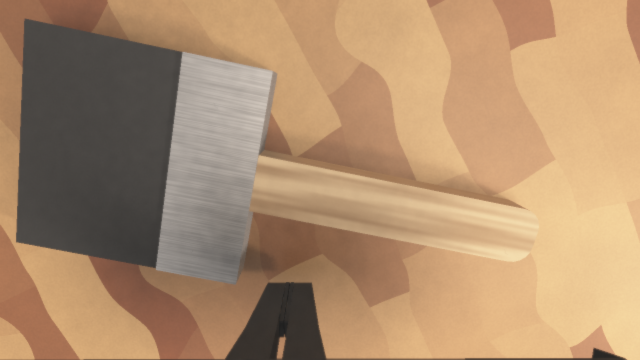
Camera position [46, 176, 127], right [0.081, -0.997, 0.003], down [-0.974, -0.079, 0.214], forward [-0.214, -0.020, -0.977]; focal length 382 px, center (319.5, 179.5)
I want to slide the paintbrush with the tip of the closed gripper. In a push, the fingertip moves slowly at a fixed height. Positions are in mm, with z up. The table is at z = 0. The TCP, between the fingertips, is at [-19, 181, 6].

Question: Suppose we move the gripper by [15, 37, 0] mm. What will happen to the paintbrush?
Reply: It slides, and turns clockwise by about 20° (seen from above).
